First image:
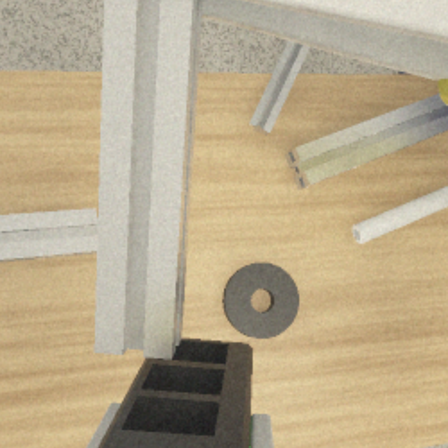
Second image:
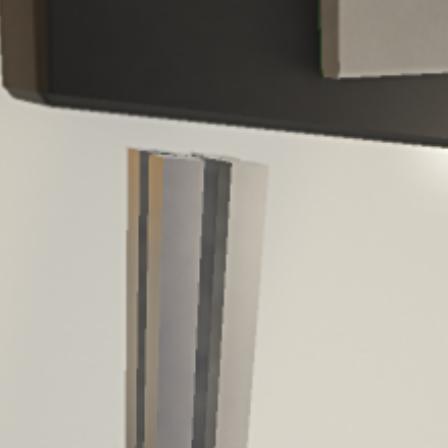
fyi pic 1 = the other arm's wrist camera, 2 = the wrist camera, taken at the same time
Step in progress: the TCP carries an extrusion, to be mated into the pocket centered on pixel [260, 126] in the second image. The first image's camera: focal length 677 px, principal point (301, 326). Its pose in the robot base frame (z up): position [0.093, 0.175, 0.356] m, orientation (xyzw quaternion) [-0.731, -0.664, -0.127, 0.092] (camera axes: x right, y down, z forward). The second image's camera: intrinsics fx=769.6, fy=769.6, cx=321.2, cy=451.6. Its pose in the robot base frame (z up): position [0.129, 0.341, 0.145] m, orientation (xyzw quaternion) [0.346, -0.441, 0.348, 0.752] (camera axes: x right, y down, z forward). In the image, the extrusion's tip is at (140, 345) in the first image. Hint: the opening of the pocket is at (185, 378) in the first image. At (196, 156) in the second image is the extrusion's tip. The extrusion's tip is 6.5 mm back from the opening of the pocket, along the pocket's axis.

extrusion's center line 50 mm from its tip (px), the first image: (149, 159)
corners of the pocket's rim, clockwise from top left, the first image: (152, 363), (224, 369), (220, 395), (140, 389)
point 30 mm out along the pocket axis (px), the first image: (192, 269)
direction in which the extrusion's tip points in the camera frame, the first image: [-0.11, 0.96, 0.26]
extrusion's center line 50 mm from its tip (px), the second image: (186, 407)
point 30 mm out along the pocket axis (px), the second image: (248, 298)
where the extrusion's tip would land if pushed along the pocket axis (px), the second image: (198, 118)
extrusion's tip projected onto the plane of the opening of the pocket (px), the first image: (139, 367)
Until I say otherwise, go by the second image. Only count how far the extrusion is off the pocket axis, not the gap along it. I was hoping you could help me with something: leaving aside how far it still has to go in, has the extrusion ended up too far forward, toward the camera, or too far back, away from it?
back
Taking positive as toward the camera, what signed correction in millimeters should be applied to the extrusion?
+9.9 mm
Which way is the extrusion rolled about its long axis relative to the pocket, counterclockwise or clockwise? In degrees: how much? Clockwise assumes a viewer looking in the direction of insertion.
clockwise, 1°
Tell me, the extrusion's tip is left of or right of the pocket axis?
left
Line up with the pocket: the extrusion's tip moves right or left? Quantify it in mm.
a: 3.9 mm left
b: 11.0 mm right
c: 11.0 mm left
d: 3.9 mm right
b
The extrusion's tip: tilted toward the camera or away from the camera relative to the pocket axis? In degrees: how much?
0°
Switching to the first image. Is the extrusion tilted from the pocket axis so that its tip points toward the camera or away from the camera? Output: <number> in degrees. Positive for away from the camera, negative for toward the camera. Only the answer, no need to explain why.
0
